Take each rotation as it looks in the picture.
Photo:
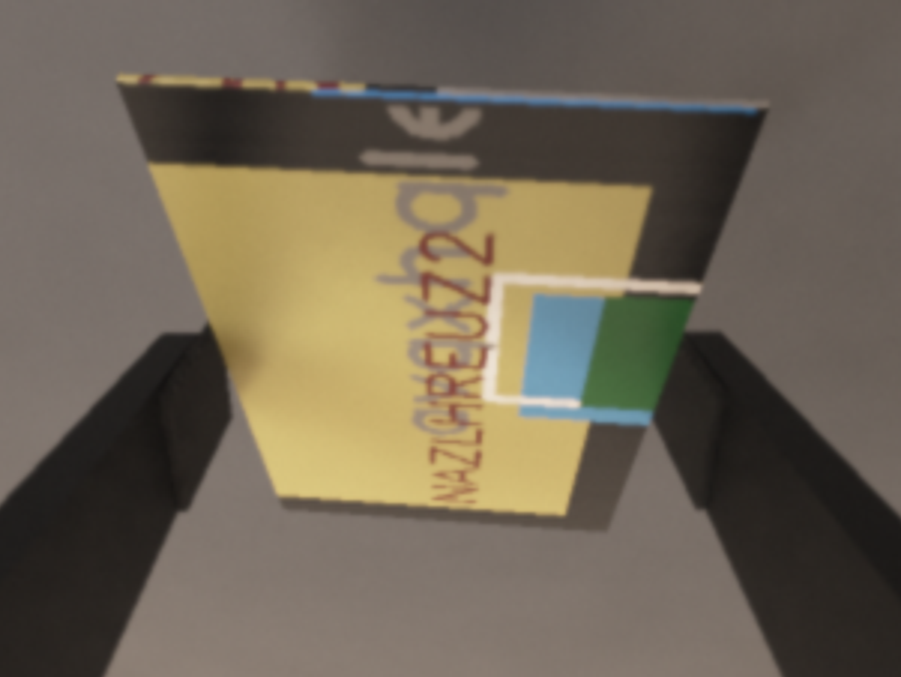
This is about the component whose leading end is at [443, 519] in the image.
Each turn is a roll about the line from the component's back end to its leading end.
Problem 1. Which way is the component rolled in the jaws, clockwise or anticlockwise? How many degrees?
4.7 degrees clockwise
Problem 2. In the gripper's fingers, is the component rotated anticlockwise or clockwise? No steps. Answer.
Clockwise
